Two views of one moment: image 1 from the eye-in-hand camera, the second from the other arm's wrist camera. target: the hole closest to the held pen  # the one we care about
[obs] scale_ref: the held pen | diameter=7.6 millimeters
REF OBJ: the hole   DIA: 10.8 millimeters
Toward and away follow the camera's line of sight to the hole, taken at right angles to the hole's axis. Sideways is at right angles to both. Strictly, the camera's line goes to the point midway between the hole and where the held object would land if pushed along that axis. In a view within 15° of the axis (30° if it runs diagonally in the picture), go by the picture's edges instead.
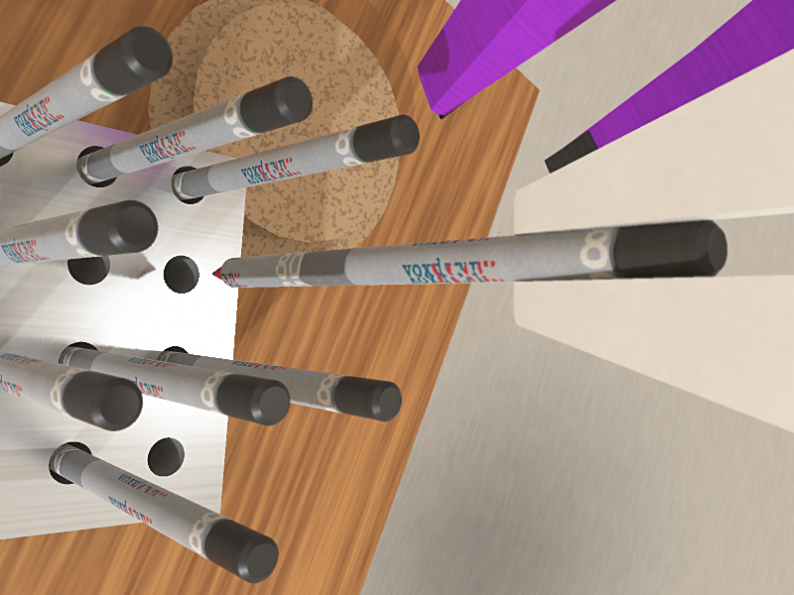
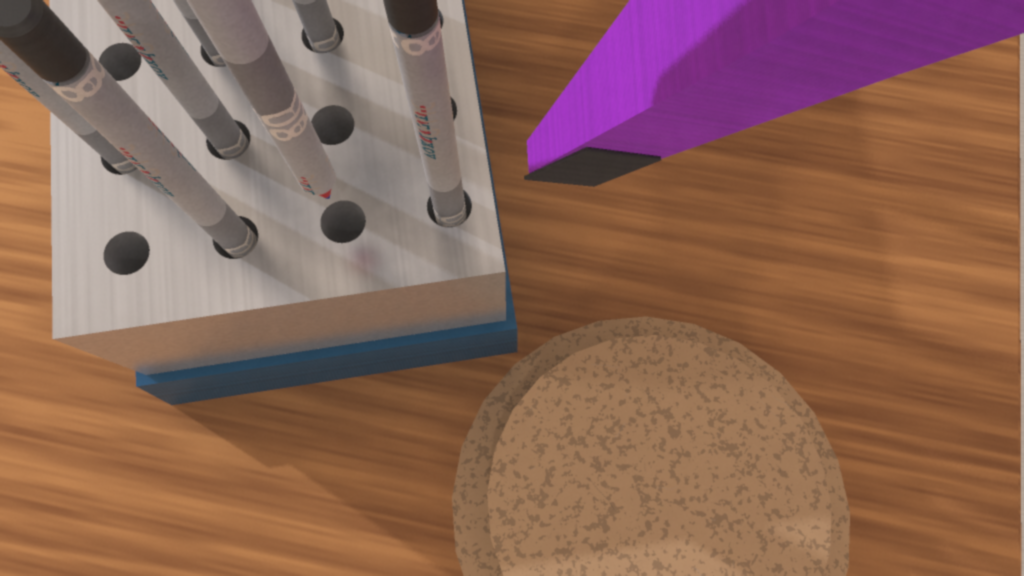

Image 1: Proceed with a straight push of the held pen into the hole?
Yes. It's lined up and straight, so guide it straight in.
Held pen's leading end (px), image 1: [213, 273]
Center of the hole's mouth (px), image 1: [181, 274]
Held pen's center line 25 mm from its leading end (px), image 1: [264, 271]
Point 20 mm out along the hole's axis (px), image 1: [216, 273]
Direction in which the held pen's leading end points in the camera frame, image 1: [-0.67, 0.00, 0.74]
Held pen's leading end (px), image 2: [328, 197]
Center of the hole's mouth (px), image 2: [343, 221]
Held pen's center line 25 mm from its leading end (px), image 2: [300, 147]
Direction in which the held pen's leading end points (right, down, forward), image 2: [-0.01, 0.27, 0.96]
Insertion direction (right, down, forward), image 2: [0.00, 0.26, 0.96]
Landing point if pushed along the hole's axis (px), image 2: [343, 224]
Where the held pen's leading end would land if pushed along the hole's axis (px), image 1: [184, 274]
